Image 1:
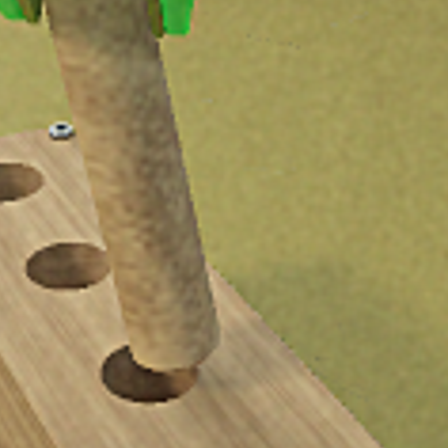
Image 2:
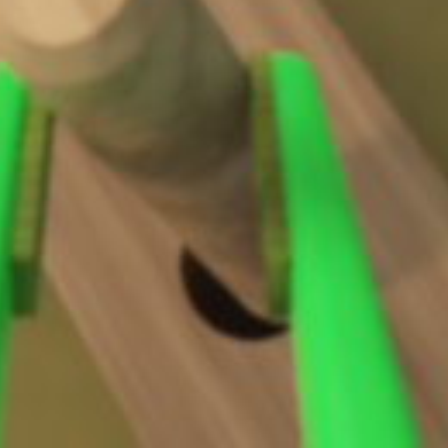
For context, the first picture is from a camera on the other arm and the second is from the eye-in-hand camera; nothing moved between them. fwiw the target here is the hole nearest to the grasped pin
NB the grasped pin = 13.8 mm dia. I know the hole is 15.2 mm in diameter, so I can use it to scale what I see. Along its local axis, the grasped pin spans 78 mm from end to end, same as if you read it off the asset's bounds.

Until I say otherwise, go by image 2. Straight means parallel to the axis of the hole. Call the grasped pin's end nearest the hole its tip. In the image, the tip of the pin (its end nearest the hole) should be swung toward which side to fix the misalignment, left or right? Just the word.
left

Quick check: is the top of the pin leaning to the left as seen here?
Yes.

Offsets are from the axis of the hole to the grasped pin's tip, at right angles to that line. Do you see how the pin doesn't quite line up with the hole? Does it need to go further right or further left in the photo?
It needs to go further left.

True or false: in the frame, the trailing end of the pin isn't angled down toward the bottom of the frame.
True

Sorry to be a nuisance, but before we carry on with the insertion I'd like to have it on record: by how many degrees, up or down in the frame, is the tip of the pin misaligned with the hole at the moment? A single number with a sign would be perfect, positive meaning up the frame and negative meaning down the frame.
-4°

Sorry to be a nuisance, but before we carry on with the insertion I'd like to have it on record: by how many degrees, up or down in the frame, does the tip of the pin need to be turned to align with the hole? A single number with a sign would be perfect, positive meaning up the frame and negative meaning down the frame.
+4°
